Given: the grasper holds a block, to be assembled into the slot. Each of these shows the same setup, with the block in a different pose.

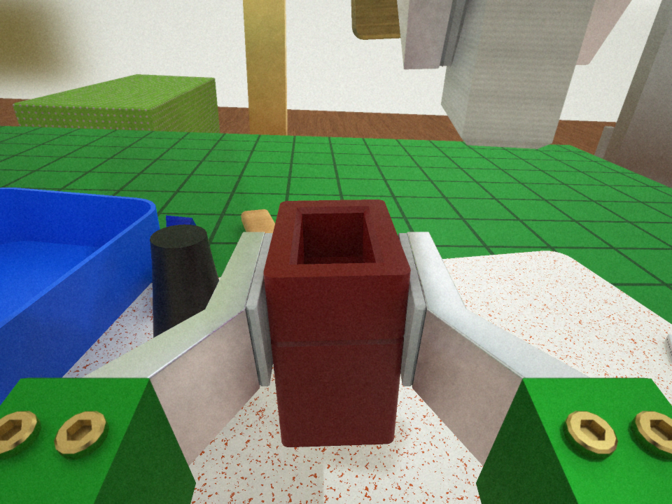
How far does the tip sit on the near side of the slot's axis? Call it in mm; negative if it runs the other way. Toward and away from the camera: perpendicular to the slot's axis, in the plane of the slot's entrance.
20
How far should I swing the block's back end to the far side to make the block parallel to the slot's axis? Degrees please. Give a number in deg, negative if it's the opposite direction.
2

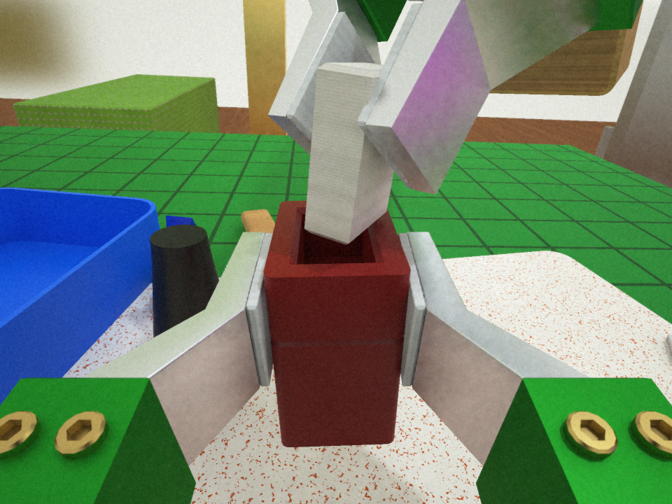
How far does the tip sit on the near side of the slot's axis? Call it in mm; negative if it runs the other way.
0
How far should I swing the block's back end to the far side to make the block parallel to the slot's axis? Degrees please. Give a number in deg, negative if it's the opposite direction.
0

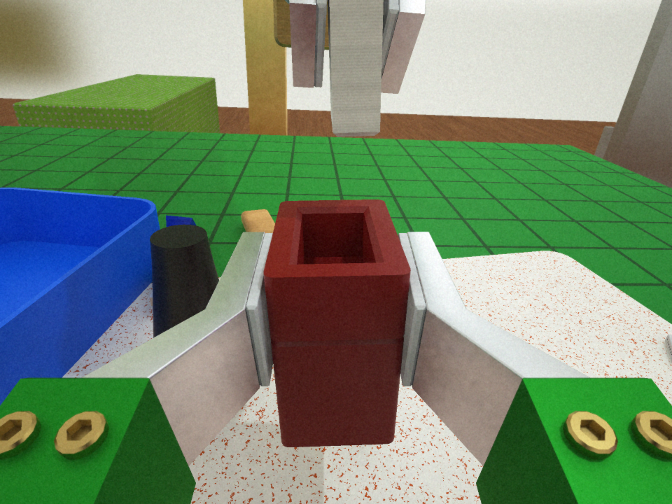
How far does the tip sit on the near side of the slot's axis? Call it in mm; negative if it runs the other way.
-18
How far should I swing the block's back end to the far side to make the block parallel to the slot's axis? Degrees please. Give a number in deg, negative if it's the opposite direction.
0

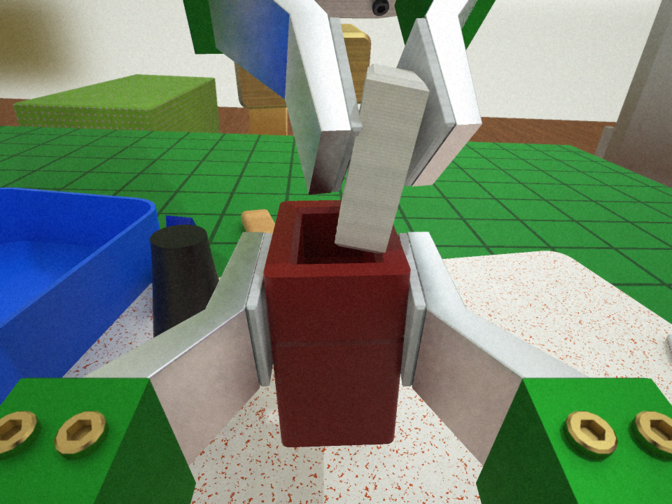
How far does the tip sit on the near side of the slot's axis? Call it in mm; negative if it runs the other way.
1
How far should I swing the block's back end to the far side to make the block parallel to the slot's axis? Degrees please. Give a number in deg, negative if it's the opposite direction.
1

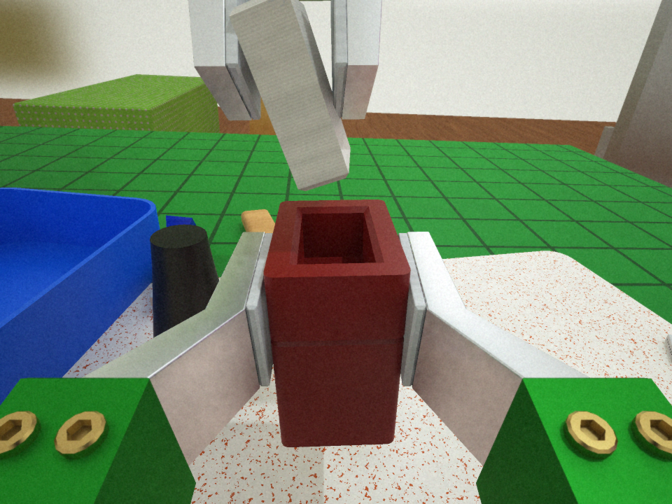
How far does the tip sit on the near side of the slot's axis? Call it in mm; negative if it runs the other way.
-2
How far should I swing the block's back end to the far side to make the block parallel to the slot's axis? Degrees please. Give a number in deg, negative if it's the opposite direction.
-3

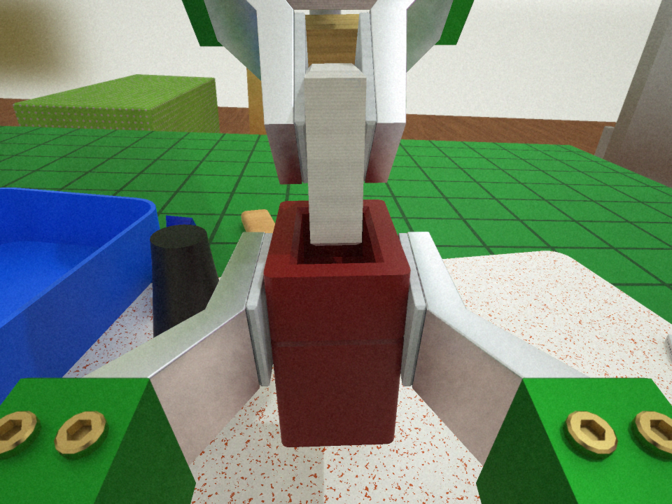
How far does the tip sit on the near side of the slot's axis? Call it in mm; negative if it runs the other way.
0
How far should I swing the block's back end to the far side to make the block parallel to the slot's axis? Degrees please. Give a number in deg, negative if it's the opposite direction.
0

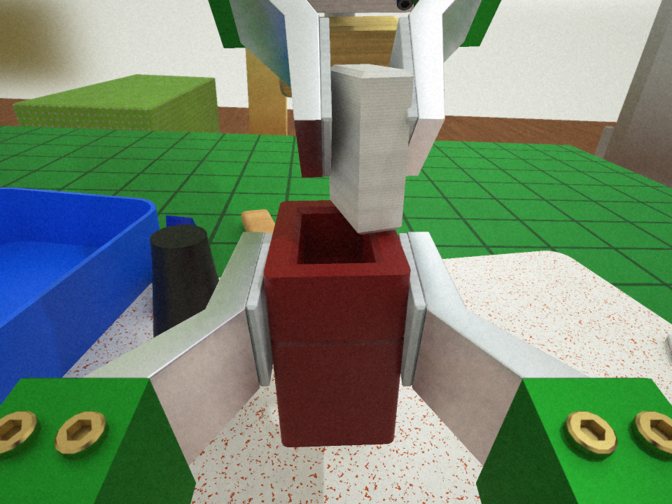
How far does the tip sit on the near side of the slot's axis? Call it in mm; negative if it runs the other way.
-7
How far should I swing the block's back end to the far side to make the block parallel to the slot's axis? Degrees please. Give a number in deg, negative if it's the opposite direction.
0

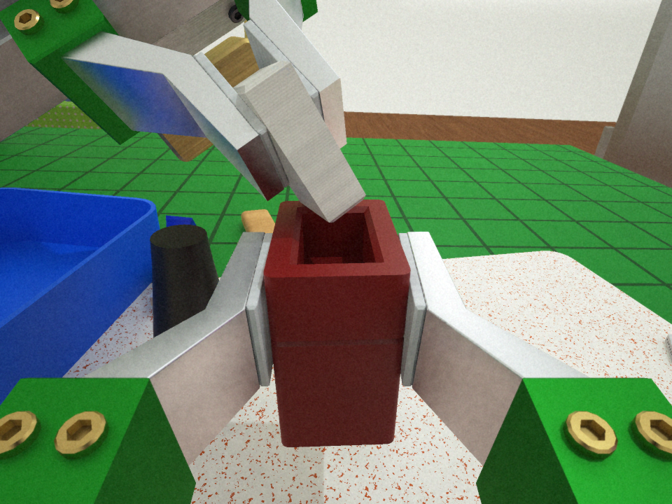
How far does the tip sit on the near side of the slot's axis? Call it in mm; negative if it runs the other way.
-9
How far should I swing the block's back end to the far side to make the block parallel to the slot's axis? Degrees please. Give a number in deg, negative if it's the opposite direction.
4
